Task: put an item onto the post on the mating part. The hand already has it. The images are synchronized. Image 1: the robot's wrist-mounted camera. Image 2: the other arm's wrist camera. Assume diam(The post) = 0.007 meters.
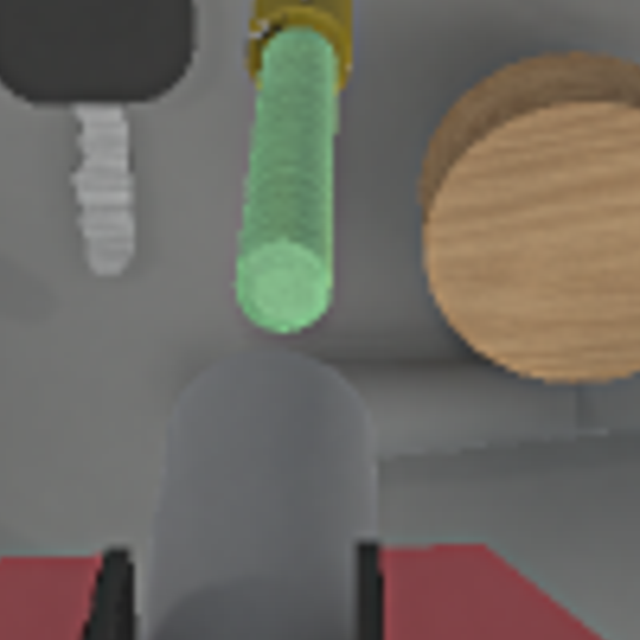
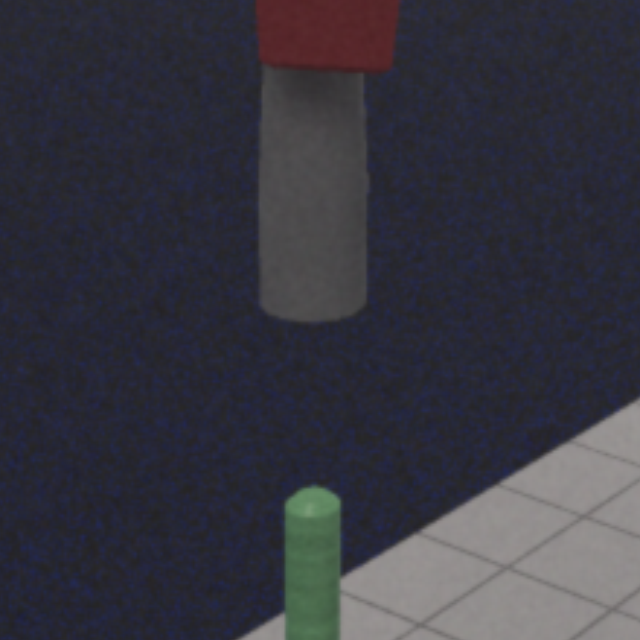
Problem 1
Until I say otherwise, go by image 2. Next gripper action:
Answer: It's lined up and straight, so guide it straight on.
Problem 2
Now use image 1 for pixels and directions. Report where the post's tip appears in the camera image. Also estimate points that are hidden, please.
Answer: [282, 293]
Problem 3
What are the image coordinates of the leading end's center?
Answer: [271, 443]
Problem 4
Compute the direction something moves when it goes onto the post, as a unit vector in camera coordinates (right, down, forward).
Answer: [0.03, -0.32, 0.95]
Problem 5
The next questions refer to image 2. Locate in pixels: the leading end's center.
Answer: [313, 302]
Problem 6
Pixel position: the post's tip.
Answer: [313, 494]
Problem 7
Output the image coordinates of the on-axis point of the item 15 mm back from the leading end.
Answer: [313, 190]
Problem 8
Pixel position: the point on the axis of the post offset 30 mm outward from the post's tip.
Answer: [313, 278]
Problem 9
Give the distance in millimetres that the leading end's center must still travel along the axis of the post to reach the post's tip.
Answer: 26.6 mm
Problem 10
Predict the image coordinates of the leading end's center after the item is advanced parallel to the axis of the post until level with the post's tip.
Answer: [313, 494]
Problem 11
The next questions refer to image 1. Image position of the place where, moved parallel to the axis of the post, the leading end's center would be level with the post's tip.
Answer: [281, 292]
